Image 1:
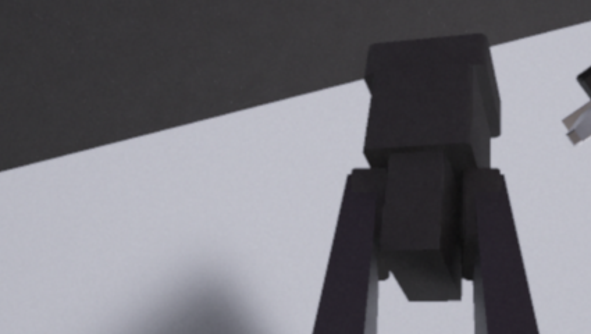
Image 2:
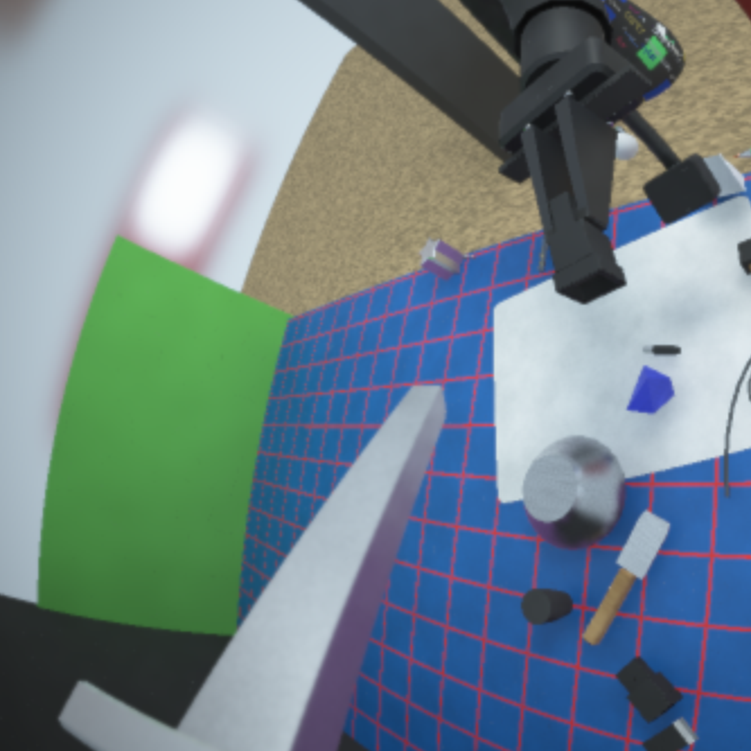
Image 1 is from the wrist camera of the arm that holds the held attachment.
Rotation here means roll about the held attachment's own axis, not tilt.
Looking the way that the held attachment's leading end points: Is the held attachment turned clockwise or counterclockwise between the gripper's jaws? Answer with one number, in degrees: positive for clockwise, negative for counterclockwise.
-12
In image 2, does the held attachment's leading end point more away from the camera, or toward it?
Toward
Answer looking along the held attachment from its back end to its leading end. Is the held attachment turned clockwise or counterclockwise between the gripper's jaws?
Counterclockwise
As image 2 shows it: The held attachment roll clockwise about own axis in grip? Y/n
Yes
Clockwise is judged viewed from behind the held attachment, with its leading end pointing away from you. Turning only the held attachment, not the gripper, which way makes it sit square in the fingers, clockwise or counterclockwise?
Clockwise
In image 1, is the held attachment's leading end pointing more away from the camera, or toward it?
Away
